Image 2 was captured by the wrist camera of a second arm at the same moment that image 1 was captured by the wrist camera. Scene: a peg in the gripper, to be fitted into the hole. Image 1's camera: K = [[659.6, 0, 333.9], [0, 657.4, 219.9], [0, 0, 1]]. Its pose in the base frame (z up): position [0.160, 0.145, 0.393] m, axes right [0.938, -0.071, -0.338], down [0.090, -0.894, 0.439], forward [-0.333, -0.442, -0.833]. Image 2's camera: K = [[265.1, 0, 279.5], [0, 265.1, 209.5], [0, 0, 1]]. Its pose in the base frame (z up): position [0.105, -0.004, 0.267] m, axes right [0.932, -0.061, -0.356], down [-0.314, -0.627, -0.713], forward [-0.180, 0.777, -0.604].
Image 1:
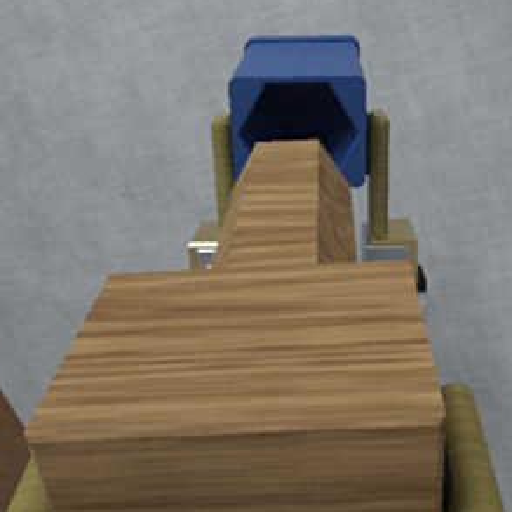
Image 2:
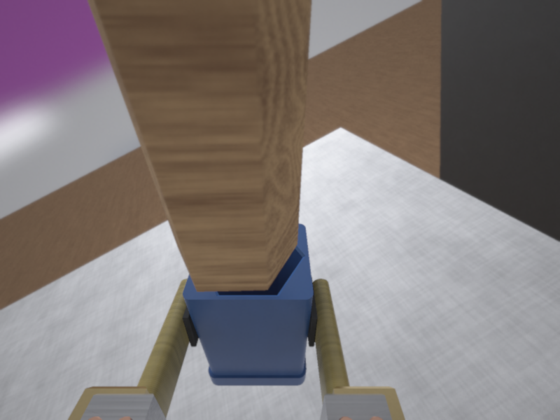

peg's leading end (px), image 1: x=291, y=189
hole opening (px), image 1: x=298, y=135
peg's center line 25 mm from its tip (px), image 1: x=287, y=224
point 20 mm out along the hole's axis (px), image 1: x=297, y=153
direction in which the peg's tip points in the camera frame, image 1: [-0.02, -0.45, 0.89]
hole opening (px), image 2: x=252, y=255
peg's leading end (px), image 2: x=237, y=245
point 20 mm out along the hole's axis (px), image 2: x=248, y=218
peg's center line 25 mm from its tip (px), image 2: x=228, y=182
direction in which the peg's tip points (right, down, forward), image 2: [0.00, 0.77, 0.64]
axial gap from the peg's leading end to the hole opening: 1.90 cm
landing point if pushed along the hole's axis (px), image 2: x=242, y=281
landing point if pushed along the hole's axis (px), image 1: x=293, y=169
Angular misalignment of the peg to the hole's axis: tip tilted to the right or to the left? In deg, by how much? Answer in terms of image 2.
right, 0.4 degrees
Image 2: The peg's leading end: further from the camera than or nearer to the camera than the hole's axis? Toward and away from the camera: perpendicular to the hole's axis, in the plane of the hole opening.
nearer
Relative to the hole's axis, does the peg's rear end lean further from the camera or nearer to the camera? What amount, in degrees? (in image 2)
nearer, 2.0 degrees
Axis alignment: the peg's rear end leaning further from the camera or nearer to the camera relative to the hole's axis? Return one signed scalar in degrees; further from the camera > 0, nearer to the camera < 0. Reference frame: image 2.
-2.0
